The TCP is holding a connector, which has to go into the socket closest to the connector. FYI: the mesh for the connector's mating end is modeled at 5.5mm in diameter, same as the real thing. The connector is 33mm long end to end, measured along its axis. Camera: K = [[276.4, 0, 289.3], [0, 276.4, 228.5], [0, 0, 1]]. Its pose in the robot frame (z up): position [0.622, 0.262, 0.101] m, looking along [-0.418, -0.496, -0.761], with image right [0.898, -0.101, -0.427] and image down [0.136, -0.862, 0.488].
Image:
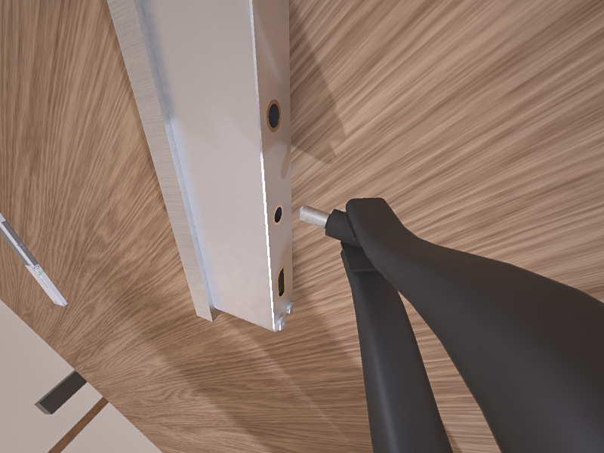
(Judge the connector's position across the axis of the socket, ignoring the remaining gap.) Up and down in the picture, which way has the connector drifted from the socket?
Up

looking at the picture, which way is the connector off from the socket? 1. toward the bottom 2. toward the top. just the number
2

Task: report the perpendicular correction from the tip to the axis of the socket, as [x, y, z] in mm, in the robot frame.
[-0.4, -4.7, -2.3]

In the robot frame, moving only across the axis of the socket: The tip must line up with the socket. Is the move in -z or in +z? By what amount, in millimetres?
2.3 mm -z

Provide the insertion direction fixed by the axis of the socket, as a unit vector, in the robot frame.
[-1.00, 0.09, 0.00]

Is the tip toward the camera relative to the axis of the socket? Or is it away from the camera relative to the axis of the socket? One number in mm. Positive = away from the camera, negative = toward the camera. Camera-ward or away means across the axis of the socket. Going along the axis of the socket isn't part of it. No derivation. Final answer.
-4.4

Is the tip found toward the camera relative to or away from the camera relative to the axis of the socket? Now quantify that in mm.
4.4 mm toward

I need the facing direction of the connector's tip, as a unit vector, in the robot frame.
[-0.97, 0.24, 0.00]

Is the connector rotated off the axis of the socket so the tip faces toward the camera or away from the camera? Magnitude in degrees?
4 deg toward

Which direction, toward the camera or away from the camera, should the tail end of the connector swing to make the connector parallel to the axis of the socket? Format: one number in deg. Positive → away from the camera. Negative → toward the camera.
-4
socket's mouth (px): [278, 214]
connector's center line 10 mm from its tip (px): [327, 221]
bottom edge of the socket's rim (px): [276, 222]
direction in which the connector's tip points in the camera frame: [-0.90, -0.34, 0.29]
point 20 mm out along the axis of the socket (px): [328, 226]
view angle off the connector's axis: 74 deg
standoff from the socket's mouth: 10.2 mm
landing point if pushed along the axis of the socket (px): [274, 206]
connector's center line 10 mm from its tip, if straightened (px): [328, 217]
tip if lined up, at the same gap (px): [303, 220]
